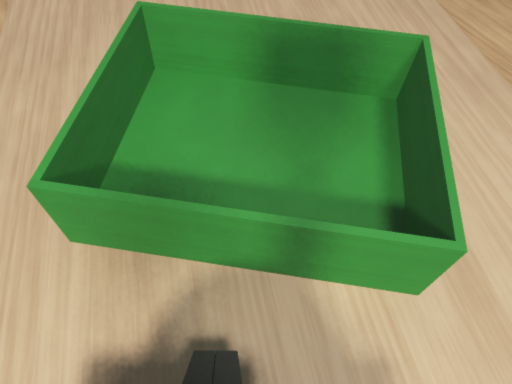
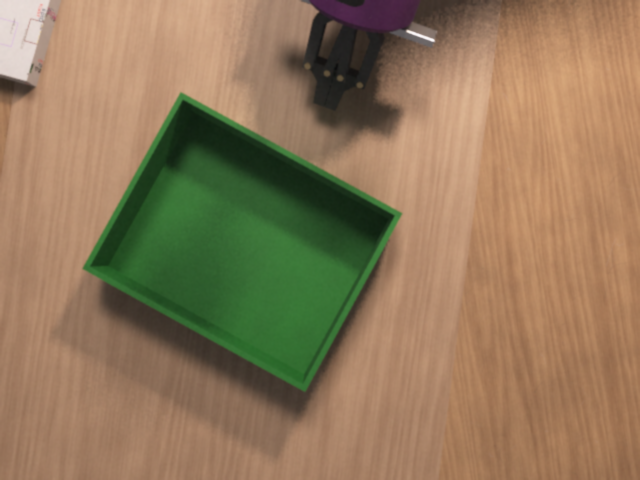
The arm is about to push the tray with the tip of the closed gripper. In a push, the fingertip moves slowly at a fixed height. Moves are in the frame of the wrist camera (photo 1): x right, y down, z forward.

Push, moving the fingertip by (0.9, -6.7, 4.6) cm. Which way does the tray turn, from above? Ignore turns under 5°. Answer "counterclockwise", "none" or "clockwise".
none

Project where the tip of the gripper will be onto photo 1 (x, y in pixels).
(242, 196)
